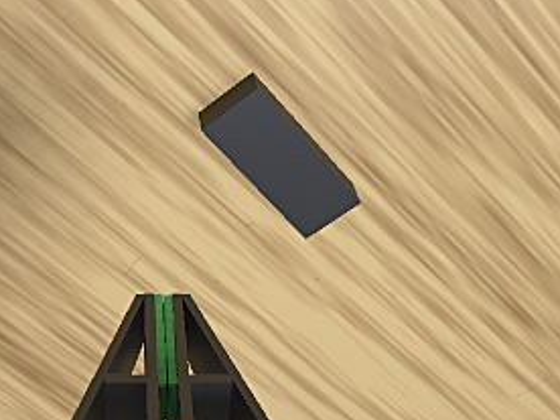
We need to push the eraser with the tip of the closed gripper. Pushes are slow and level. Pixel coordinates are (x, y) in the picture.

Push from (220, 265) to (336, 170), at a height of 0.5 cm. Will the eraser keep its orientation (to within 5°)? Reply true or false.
false
